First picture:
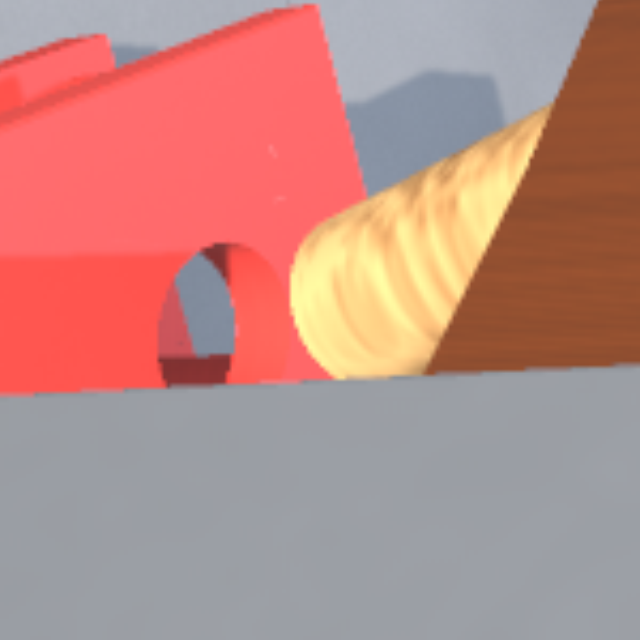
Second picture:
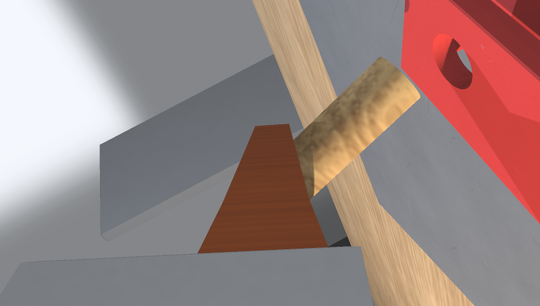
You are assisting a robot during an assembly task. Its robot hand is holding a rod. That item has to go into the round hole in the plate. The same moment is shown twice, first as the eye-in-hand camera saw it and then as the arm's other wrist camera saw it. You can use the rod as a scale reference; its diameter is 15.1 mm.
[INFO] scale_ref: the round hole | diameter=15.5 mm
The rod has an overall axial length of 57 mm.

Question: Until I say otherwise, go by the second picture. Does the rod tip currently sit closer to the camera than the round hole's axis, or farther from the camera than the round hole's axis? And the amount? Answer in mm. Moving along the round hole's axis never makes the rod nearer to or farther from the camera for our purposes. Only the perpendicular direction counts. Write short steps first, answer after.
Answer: The second picture: leading end at (399, 77), round hole at (451, 62)
The first picture: leading end at (368, 299), round hole at (226, 334)
Let g be the gap along the axis, d the offset away from the second picture's camera, and s the offset downward in the second picture
s ≈ -2.8 mm
In the second picture it looks 12.6 mm out along the axis: 0.89 g + 0.46 d + 0.01 s = 12.6
In the first picture it looks -2.5 mm across the axis (down is positive): -0.99 d - 0.15 s = -2.5
Solving: g = 12.7 mm, d = 2.9 mm
So: 2.9 mm farther
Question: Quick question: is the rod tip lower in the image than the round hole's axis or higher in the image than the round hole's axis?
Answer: Higher
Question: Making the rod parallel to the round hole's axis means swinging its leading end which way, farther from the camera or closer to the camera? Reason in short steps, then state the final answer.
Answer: If it were straight, the rod would be seen about 69° from end-on
It's seen about 81° from end-on
Its back end leans 81 - 69 = 12° farther from the camera, so its leading end points closer to the camera
So: Farther
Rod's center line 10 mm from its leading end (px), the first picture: (441, 266)
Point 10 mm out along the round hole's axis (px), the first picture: (317, 332)
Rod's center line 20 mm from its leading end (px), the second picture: (343, 130)
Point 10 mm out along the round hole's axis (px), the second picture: (417, 80)
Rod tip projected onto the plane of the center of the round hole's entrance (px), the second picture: (441, 55)
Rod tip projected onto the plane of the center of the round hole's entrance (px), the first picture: (254, 304)
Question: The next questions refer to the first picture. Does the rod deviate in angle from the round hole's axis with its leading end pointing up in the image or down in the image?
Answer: Down
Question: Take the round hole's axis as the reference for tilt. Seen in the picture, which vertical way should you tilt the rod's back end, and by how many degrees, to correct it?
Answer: Down, 13°
